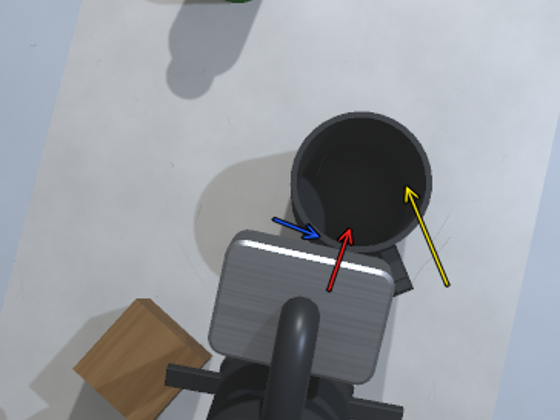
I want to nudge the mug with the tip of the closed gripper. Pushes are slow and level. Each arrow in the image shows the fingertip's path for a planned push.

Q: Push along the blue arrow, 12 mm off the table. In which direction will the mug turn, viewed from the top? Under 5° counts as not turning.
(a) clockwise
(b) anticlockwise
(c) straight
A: b
